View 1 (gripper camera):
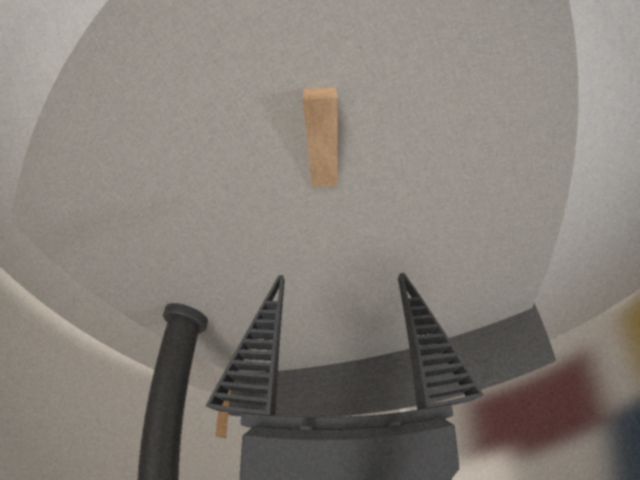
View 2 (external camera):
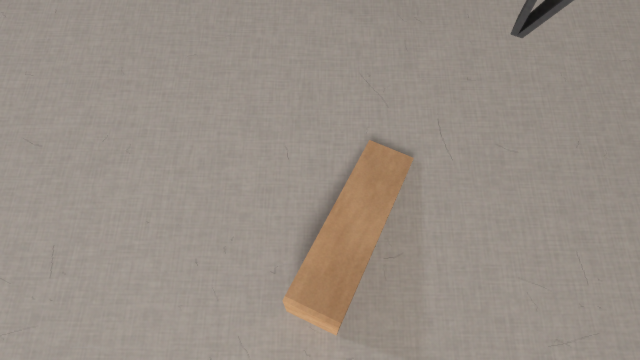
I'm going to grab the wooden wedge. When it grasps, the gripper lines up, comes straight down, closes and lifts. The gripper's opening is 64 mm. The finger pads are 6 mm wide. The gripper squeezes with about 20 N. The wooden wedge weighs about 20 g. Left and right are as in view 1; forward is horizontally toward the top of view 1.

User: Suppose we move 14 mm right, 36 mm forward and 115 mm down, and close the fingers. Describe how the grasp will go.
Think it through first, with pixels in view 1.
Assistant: Open fingertips: [313, 131] and [392, 132]
Their height above the table: 11 mm
Way in: a finger hits the wooden wedge at [310, 131].
Answer: A finger hits the wooden wedge on the way in.
